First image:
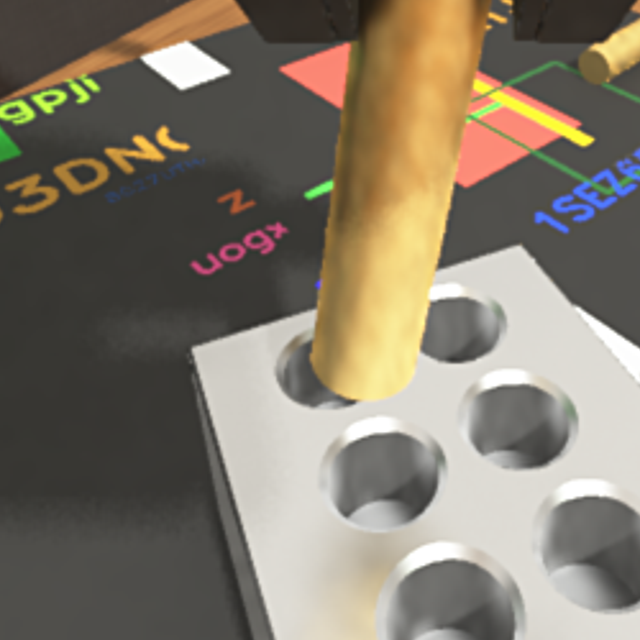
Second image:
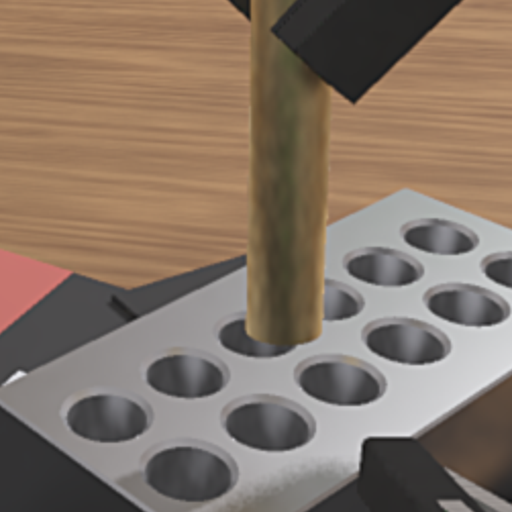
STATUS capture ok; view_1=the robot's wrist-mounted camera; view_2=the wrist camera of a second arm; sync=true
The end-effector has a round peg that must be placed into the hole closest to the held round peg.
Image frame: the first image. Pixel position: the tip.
(363, 358)

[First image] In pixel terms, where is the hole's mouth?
(383, 471)

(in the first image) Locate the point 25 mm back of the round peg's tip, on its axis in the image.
(385, 227)

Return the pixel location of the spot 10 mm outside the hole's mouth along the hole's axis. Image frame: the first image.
(381, 430)

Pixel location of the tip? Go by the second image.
(283, 330)

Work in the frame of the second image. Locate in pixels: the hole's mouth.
(267, 421)

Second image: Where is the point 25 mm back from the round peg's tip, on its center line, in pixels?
(286, 219)

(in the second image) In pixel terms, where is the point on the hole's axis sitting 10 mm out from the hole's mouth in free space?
(272, 385)

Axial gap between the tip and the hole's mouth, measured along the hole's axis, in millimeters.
26.1 mm

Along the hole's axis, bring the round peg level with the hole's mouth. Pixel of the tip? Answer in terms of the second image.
(271, 427)

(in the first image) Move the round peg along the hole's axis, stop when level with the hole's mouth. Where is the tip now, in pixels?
(370, 471)

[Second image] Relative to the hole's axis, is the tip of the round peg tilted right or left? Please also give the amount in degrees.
5 degrees right

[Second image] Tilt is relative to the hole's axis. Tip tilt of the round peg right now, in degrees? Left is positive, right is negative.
-5°

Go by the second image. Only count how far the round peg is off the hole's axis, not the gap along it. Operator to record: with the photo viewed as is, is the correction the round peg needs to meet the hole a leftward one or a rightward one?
Leftward

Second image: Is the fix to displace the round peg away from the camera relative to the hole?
Yes

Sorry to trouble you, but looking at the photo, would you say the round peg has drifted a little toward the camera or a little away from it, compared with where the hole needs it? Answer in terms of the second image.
toward

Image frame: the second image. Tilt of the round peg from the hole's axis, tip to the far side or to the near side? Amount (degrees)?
8 degrees to the near side

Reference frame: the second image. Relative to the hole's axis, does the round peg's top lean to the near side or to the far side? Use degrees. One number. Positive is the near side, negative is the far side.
-8
